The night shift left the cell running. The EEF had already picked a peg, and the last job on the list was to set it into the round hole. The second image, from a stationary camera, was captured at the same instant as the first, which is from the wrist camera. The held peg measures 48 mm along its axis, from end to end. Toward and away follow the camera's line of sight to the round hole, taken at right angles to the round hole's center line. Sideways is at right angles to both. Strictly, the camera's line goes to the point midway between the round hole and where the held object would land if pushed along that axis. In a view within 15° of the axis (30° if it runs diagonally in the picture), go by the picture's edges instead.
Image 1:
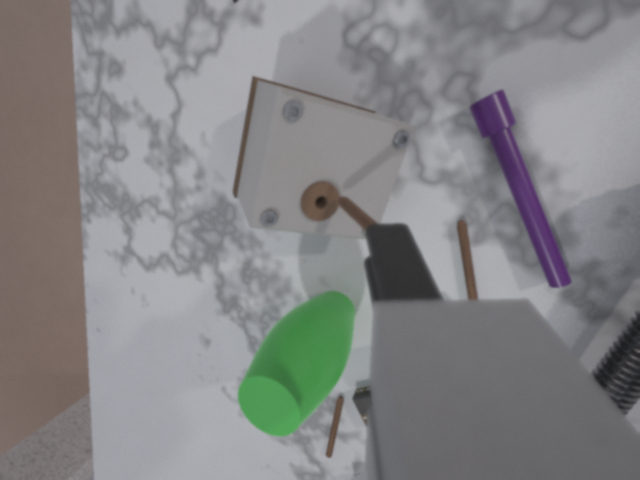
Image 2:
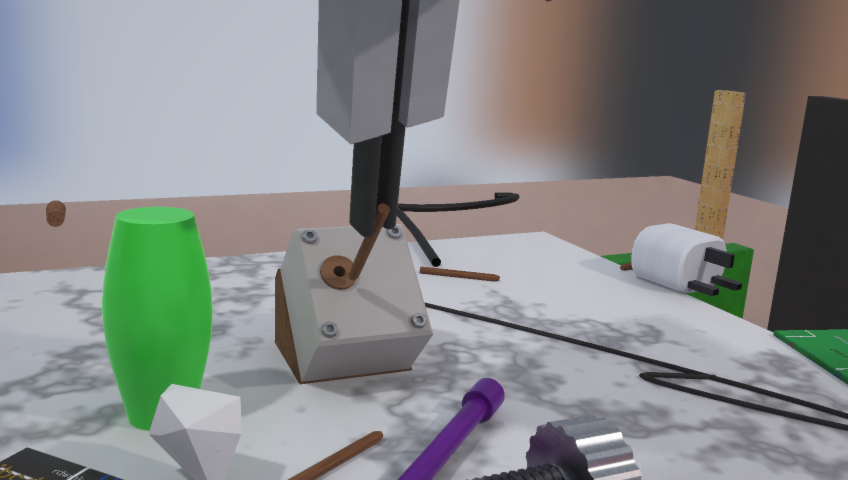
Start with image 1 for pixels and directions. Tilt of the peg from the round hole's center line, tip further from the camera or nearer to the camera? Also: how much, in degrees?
0 degrees
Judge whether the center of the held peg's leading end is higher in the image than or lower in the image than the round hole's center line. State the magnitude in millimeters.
5.7 mm higher
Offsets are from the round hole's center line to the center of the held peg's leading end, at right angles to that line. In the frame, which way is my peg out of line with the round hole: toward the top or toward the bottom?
top
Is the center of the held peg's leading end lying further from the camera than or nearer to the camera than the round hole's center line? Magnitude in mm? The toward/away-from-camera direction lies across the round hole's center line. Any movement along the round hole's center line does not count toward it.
2.9 mm further
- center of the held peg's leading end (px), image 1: (341, 199)
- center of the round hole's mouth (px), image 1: (321, 202)
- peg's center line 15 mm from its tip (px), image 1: (359, 216)
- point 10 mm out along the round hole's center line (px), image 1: (331, 213)
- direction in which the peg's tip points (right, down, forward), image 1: [-0.34, -0.45, 0.83]
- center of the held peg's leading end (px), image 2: (352, 277)
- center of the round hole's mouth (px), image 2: (339, 271)
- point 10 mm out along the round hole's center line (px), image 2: (345, 258)
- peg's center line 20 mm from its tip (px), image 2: (364, 250)
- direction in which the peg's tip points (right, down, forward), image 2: [-0.31, 0.54, 0.78]
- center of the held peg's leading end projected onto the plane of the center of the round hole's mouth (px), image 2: (350, 282)
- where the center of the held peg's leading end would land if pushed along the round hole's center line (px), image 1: (337, 196)
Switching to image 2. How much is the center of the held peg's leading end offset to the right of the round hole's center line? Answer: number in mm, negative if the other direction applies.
5.7
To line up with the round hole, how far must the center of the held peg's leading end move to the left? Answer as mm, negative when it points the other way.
5.7
